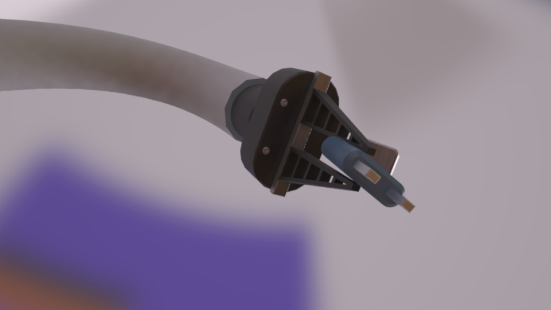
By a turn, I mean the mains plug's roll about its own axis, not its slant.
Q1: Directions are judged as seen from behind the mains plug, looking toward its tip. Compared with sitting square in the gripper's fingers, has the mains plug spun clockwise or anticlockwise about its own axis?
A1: anticlockwise

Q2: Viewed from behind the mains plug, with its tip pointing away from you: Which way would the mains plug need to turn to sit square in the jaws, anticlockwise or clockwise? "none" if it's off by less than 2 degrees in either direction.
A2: clockwise
